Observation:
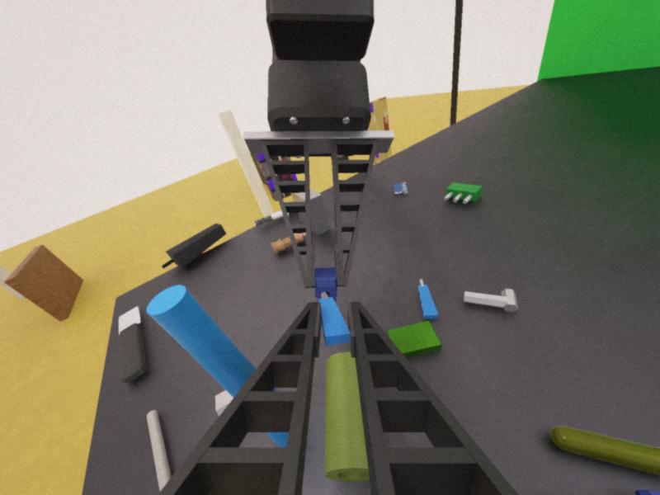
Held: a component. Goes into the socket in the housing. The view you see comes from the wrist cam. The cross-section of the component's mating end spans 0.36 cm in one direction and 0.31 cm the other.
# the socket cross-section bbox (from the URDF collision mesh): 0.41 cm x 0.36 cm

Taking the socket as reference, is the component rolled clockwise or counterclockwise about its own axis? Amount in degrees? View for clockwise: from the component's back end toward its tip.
Unclear from this view: somewhere between 21° clockwise and 21° counterclockwise. A closer look or another angle would help.
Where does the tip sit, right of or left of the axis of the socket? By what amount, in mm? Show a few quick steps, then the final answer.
Tip at (324, 294), socket at (326, 294)
Gap along the axis ≈ 0.9 mm
Pushed straight in, it lands at (323, 293)
Its miss has a component of 2.8 px left
Scale that way ≈ 1.74 px/mm
Offset = 2.8 / 1.74 = 1.6 mm
Answer: left, 1.6 mm
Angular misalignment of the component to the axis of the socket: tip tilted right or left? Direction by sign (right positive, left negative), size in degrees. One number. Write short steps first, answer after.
Tip at (324, 294)
30 mm back along its center line: (333, 324)
If it were straight, that would be at (326, 324)
The difference has a component of 6.6 px right
At about 2.21 px/mm, that's 6.6 / 2.21 = 3.0 mm
Its back end leans asin(3.0 / 30) = 6° that way, so its tip points left
Answer: -6
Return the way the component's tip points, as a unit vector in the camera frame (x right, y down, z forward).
[-0.16, -0.27, 0.95]
